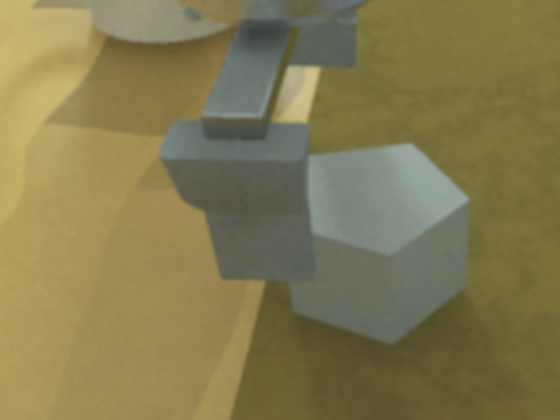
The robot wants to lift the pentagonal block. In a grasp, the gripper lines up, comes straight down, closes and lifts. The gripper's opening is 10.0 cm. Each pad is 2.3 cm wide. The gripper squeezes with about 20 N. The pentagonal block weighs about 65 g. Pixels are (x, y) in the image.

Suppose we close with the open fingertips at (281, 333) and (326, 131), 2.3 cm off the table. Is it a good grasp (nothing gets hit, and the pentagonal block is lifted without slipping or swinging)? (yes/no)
yes
